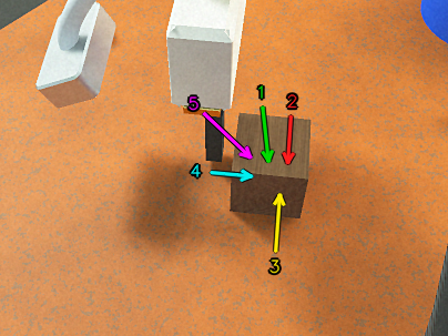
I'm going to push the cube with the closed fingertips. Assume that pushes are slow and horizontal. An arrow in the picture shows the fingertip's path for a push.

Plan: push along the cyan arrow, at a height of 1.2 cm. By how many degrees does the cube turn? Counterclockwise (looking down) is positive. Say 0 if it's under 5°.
0
